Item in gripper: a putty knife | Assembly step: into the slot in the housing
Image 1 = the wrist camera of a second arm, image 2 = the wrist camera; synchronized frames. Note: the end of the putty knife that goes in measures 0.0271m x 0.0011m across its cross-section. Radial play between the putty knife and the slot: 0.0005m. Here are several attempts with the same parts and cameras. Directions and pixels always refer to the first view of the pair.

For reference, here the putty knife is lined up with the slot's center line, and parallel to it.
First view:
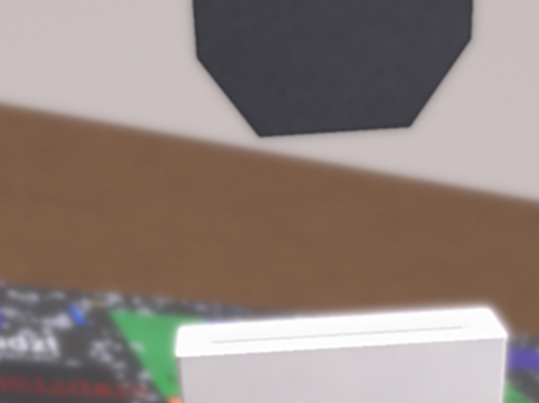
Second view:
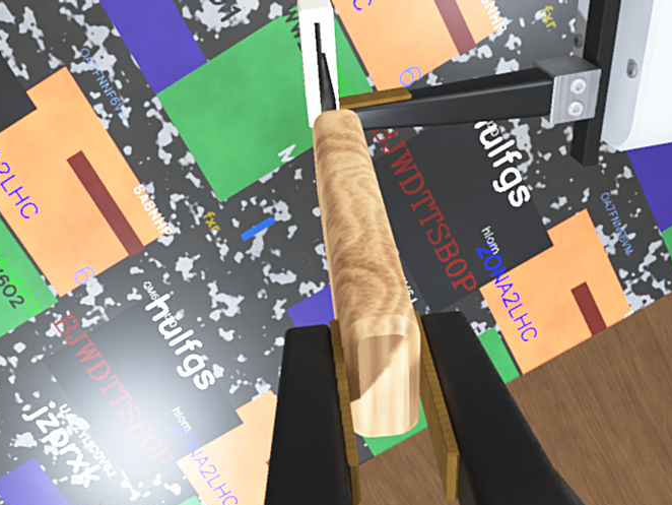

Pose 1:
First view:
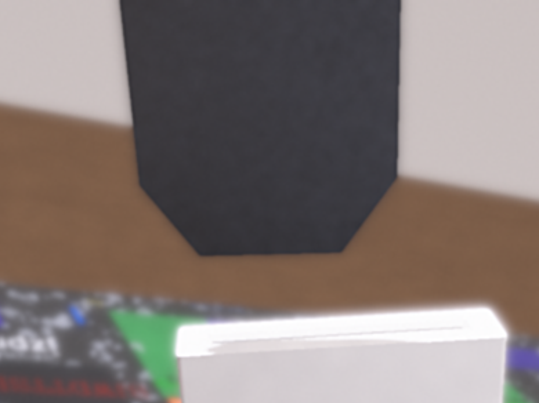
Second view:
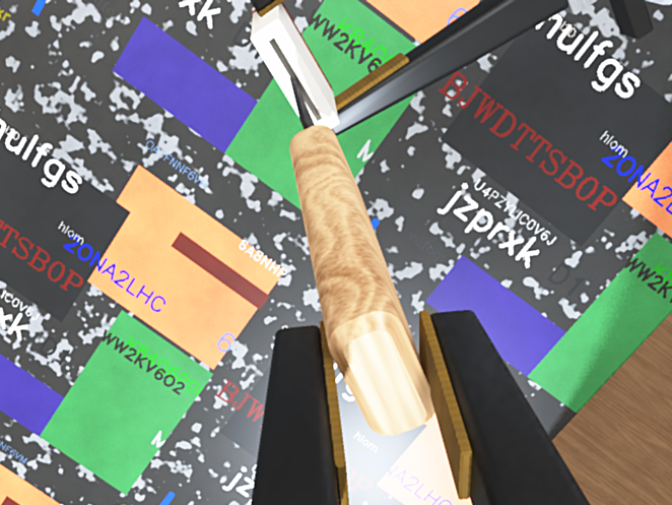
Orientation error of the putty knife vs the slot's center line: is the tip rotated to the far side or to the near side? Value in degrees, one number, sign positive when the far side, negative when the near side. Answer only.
3
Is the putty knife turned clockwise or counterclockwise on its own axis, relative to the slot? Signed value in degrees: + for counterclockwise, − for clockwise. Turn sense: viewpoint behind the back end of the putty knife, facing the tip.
-7
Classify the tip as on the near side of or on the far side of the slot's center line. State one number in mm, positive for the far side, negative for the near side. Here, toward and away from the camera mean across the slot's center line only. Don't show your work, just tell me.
0
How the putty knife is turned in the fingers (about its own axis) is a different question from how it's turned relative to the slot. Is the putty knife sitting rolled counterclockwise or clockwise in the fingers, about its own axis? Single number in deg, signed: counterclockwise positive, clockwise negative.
19
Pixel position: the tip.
(270, 254)

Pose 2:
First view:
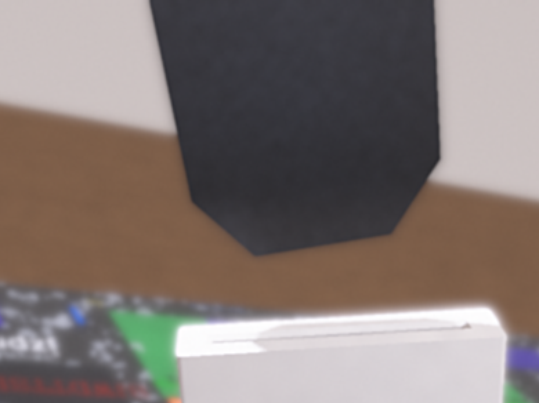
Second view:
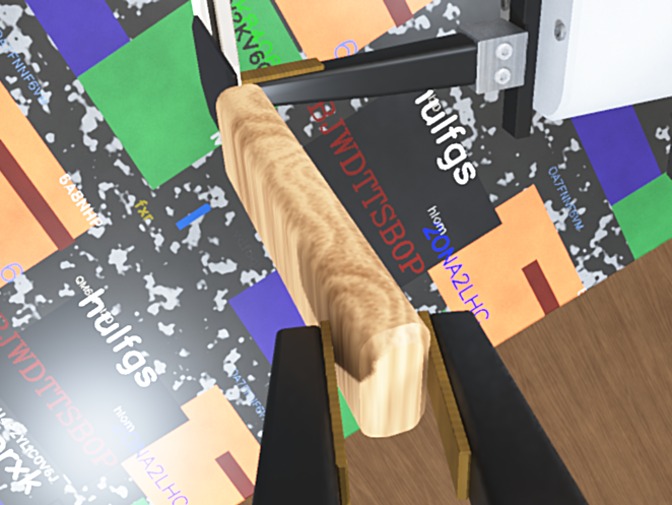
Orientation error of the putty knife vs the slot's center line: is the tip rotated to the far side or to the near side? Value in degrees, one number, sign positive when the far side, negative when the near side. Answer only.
13
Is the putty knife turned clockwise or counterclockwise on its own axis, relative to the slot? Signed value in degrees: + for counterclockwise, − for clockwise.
-1
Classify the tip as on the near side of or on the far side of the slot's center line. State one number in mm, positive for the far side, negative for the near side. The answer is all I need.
5
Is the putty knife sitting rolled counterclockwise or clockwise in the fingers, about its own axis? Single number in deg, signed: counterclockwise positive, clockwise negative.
-1
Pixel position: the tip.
(322, 245)

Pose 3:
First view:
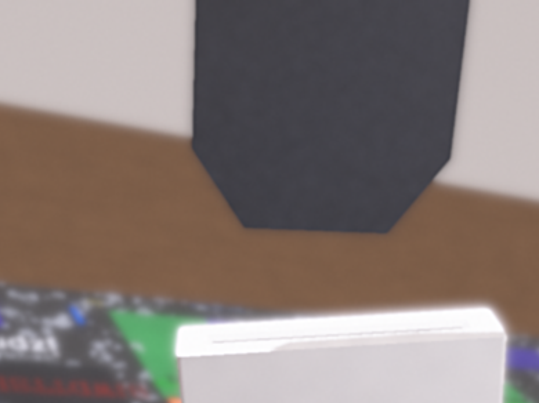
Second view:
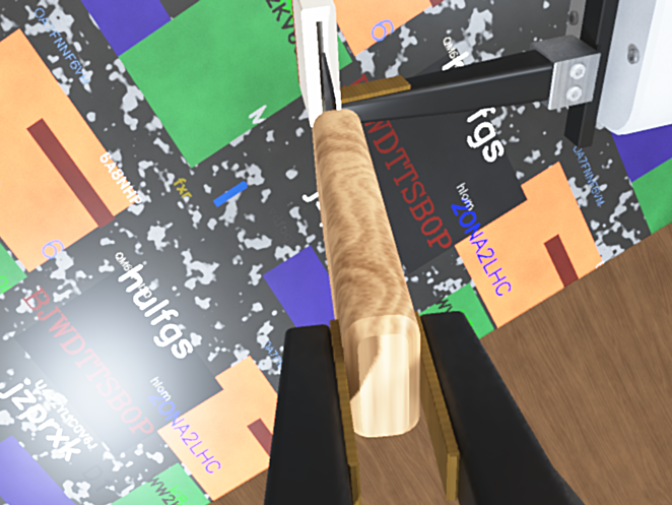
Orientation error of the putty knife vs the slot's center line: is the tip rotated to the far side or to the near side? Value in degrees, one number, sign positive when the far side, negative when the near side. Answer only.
-4
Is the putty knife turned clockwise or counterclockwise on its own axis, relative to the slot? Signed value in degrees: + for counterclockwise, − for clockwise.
0
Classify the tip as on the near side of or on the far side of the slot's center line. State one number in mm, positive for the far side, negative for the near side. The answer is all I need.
1
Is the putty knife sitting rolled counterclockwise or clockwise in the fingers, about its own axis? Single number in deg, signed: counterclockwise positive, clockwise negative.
0
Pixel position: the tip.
(315, 231)

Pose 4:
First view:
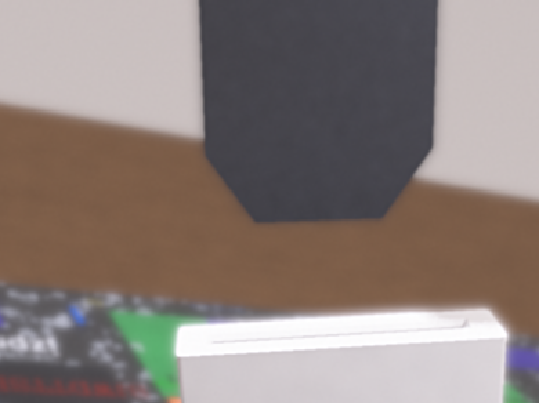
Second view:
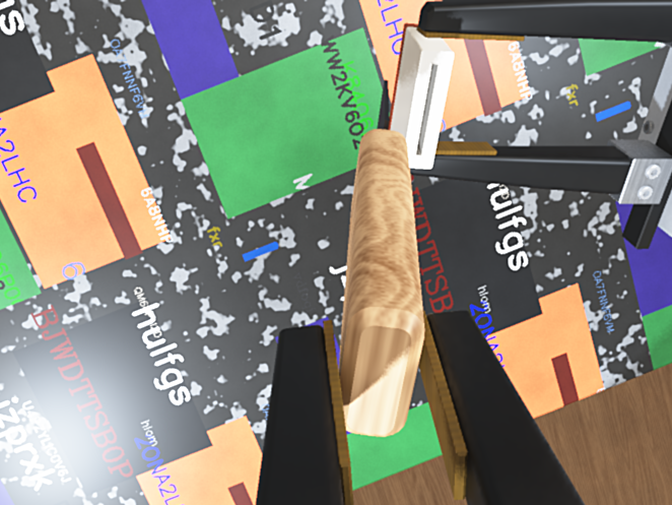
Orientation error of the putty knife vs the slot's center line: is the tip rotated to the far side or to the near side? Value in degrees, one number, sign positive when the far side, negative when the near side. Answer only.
-8
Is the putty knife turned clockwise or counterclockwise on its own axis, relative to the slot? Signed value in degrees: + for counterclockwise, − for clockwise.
0
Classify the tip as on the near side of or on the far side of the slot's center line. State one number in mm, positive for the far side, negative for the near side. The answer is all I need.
16
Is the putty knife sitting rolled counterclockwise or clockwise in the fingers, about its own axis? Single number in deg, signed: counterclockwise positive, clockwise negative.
-11
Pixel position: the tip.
(318, 221)
